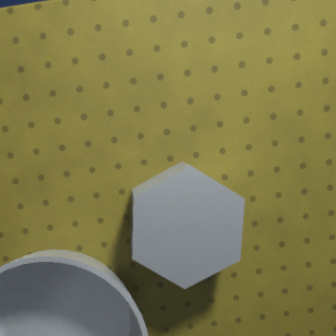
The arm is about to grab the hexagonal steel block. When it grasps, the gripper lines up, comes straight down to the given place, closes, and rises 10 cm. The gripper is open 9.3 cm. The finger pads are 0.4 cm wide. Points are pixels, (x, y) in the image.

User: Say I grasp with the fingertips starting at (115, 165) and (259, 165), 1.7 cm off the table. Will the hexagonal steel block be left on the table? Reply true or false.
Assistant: true
